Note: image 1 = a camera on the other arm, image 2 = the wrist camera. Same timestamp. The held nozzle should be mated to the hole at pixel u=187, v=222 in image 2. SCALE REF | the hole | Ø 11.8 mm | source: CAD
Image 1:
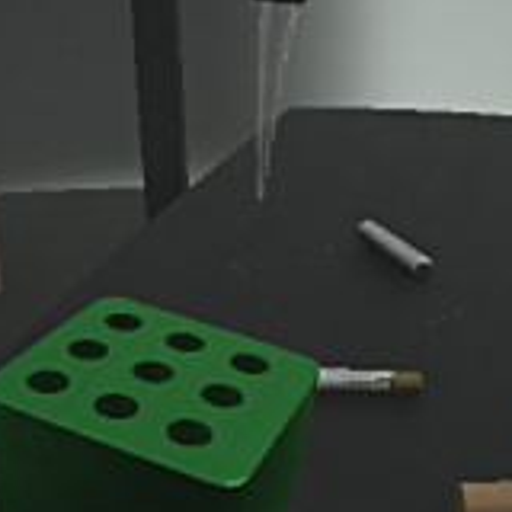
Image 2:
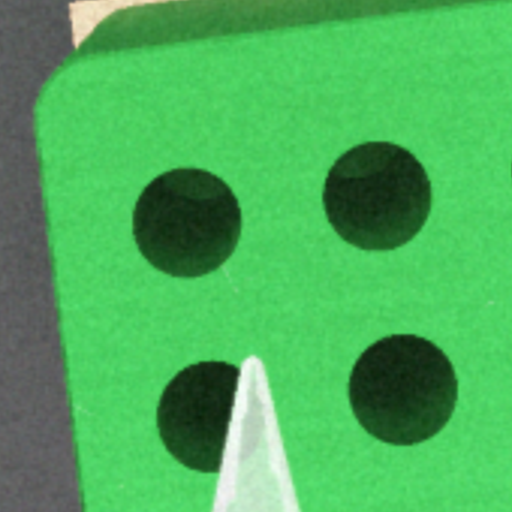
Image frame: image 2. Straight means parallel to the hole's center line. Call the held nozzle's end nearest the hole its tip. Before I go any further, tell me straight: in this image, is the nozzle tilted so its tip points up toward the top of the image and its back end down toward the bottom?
Yes

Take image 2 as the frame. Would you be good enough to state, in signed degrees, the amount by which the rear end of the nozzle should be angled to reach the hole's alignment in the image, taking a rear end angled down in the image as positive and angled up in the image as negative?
-5°

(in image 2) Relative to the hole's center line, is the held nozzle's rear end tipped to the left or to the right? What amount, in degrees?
right, 1 degree

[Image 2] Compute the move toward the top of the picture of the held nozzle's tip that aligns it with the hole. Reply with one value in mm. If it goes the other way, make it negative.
3

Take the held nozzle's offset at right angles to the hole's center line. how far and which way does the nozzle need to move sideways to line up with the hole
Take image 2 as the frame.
7 mm left

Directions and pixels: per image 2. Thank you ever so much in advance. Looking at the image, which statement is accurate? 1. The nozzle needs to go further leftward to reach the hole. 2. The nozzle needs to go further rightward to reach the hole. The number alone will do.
1
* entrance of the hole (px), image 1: (249, 363)
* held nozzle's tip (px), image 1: (258, 199)
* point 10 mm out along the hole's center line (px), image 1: (255, 333)
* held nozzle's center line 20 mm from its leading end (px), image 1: (266, 122)
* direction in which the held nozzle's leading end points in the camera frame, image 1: [-0.10, 0.83, 0.55]
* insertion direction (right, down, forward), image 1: [-0.19, 0.80, 0.56]
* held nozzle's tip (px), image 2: (252, 367)
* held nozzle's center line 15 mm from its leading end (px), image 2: (254, 434)
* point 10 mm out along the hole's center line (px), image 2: (183, 240)
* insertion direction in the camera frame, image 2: [-0.03, 0.06, 1.00]
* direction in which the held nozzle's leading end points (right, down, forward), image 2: [-0.03, -0.03, 1.00]
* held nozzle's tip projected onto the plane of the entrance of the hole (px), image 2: (253, 250)
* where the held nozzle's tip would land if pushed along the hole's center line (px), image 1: (228, 369)

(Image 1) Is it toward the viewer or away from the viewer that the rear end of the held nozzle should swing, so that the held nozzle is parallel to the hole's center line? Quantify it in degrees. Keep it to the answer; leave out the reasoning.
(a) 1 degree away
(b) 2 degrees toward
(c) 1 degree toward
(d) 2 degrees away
b

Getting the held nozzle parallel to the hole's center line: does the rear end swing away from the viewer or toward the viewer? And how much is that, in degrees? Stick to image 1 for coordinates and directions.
toward, 2 degrees
